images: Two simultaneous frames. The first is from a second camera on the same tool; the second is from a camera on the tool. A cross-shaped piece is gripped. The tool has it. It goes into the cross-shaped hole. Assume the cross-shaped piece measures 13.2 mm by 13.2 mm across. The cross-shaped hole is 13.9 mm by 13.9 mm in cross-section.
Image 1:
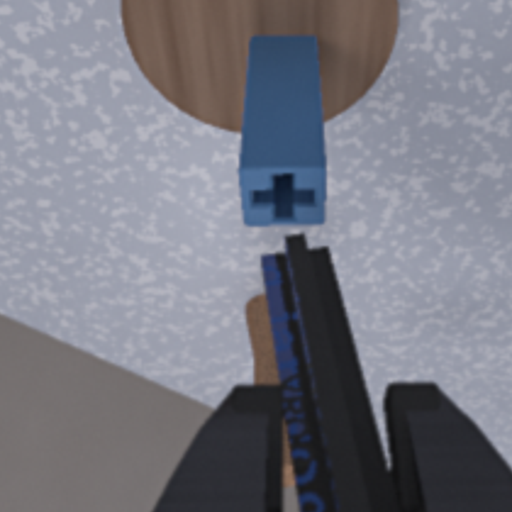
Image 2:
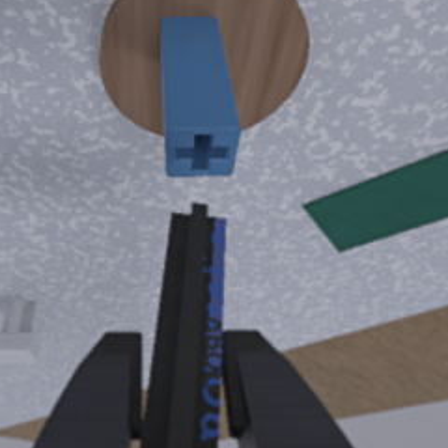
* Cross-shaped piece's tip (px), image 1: x=294, y=256
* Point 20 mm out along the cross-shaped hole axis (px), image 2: x=209, y=216

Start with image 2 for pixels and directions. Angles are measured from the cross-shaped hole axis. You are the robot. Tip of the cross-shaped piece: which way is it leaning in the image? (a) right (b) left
a

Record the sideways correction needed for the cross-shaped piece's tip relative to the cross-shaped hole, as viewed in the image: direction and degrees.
Left, 8.7°
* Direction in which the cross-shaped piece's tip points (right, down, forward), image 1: [-0.16, -0.67, 0.73]
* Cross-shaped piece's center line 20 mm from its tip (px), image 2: x=191, y=296
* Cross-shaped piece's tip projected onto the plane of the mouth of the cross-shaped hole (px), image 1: x=293, y=188
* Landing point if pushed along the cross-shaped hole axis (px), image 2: x=192, y=162
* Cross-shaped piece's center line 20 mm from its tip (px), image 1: x=314, y=349
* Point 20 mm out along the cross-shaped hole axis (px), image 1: x=283, y=272

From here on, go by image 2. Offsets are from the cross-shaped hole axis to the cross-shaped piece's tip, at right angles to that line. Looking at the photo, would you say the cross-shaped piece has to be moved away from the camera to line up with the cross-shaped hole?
No

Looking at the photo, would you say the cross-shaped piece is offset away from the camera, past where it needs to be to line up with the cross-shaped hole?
Yes
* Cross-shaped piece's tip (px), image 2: x=198, y=219
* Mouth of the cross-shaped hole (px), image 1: x=283, y=198
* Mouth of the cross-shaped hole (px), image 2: x=201, y=154

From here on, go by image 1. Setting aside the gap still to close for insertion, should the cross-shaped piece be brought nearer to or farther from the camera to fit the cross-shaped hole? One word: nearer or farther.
farther
